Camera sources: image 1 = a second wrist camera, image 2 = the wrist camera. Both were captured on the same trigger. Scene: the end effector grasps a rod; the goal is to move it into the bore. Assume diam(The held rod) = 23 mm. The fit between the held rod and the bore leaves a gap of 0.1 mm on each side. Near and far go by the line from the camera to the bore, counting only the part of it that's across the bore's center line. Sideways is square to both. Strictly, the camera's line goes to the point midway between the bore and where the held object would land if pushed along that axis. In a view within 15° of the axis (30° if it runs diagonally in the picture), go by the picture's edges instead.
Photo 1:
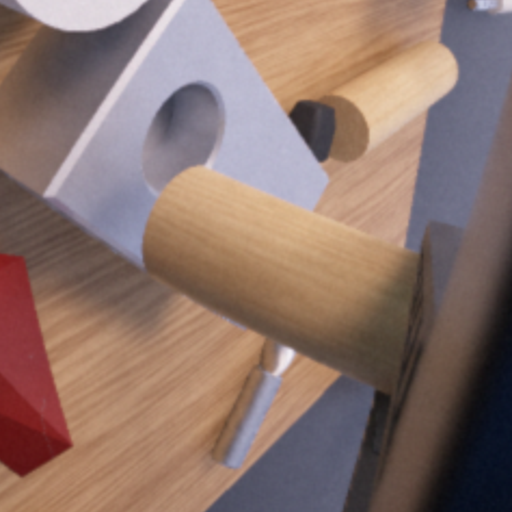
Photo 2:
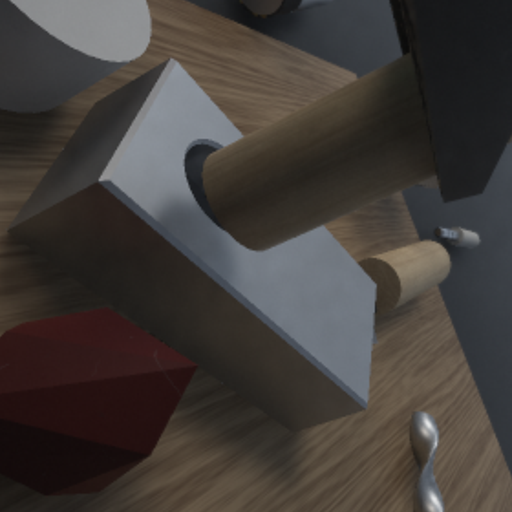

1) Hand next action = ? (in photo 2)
Move the rod 4.4 mm up in the image and 15.1 mm away from the camera. Then guide it straight in.
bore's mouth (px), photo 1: x=185, y=141
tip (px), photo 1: x=184, y=225
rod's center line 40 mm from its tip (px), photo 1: x=378, y=312
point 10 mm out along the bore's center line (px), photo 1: x=224, y=158
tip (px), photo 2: x=242, y=201
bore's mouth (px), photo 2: x=225, y=187
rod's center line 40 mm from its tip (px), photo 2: x=404, y=125
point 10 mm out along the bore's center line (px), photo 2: x=257, y=171
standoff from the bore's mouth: 11.8 mm
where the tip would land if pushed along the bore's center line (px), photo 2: x=200, y=221
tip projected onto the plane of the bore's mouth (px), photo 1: x=138, y=200
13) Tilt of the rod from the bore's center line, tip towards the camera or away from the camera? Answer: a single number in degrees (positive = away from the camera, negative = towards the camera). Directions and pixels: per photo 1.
-1
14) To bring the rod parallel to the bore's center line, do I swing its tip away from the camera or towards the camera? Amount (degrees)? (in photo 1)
away, 1°
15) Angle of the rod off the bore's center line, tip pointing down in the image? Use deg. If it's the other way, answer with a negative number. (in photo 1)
1
